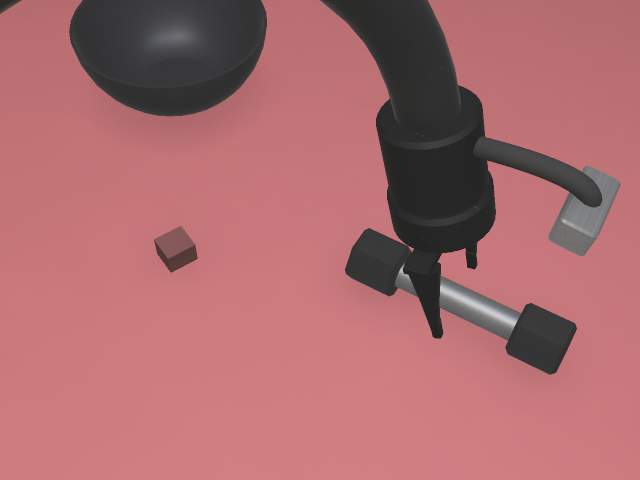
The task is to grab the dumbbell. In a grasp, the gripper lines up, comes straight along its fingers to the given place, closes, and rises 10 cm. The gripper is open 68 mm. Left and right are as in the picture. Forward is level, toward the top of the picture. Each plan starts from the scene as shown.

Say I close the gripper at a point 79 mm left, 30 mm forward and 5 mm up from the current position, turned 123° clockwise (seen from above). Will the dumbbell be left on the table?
Yes

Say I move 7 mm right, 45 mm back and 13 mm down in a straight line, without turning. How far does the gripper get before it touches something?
About 27 mm

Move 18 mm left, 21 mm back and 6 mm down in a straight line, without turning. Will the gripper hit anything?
Yes.
